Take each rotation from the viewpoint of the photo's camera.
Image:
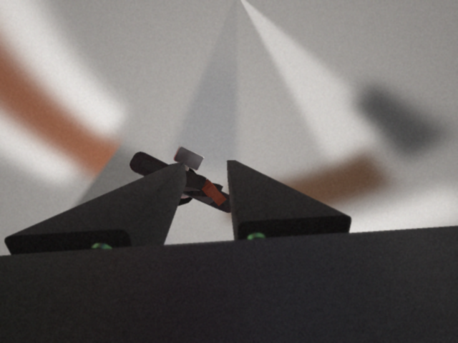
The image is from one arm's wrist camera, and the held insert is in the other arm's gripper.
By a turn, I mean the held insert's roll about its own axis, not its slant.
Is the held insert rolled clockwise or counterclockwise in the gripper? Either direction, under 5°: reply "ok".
clockwise
